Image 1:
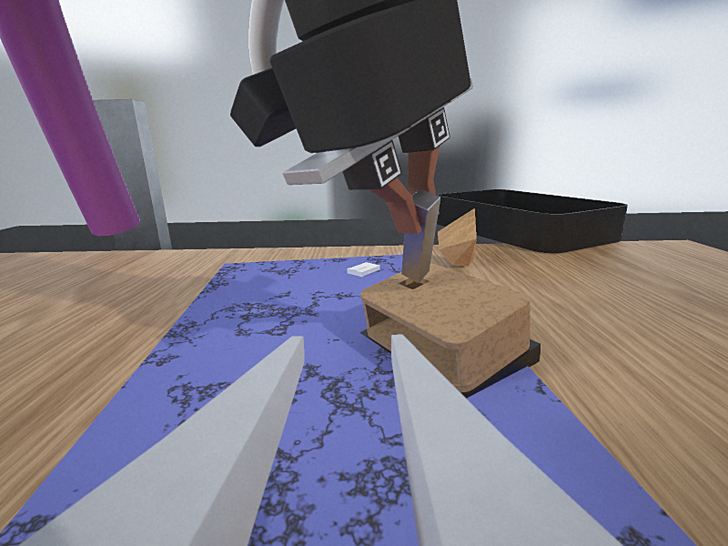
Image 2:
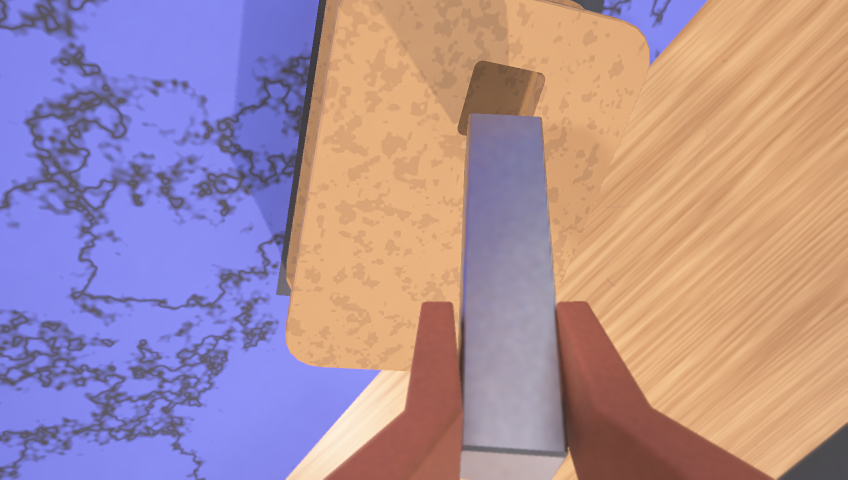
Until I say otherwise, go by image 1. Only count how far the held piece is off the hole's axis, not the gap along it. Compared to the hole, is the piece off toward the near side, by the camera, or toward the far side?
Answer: Toward the near side, 4.4 mm.
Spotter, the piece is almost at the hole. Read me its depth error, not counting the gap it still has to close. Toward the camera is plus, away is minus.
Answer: +4.4 mm
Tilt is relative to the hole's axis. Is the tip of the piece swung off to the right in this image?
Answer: No.
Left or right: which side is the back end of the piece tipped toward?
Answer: Right
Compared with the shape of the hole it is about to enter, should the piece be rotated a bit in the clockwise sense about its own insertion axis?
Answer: Yes
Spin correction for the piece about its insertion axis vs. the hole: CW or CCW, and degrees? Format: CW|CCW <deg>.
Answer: CW 15.0
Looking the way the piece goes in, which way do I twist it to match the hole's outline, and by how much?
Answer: Clockwise, 15.0°
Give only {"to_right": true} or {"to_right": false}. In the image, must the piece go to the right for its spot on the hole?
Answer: {"to_right": false}
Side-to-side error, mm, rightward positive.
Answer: 1.7 mm
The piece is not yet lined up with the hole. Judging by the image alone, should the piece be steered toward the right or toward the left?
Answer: Toward the left
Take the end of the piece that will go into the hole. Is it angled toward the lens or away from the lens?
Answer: Away from the lens
